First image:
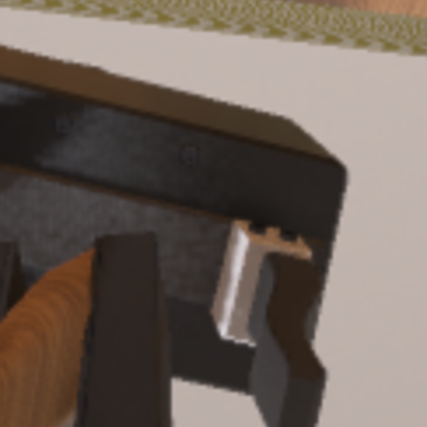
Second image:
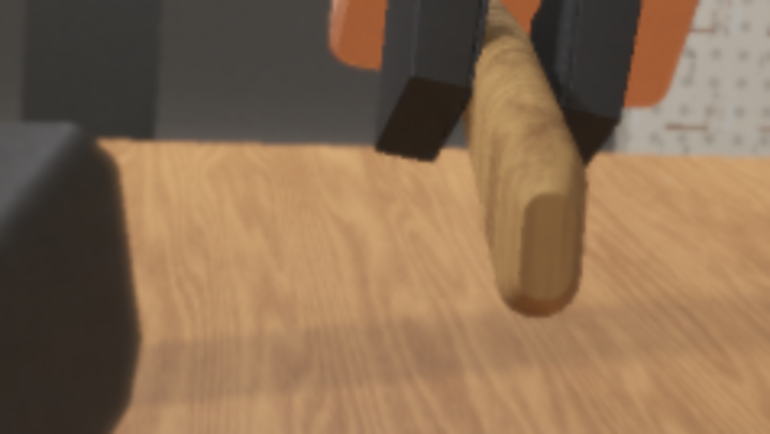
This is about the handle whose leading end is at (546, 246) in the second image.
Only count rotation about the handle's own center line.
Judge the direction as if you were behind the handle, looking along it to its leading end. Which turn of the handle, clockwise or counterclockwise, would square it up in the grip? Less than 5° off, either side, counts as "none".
Counterclockwise
